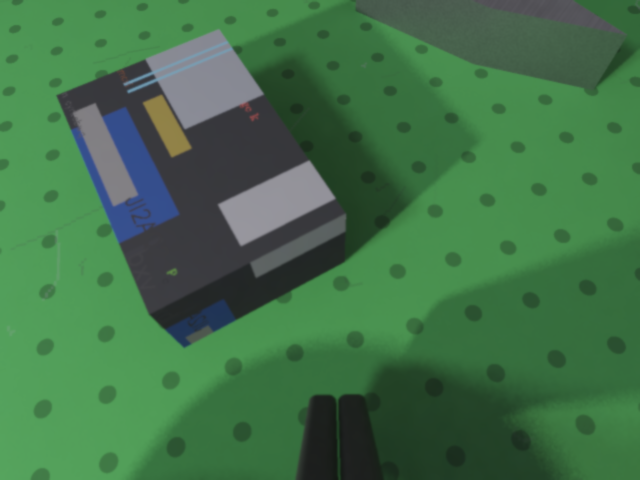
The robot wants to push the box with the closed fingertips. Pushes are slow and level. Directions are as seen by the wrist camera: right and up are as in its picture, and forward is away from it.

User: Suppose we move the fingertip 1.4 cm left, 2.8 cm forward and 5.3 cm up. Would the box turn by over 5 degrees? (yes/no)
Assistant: yes

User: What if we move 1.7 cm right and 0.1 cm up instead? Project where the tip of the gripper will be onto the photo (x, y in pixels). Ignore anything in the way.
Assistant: (423, 419)
